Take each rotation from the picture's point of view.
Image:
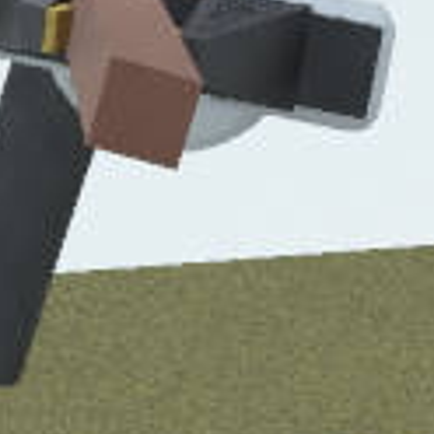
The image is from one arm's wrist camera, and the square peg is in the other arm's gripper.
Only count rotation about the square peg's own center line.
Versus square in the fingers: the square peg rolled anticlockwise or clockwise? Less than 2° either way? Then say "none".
Clockwise
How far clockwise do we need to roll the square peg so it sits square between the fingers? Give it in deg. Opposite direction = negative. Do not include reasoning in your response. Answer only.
-8.4
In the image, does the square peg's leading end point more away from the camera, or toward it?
Toward
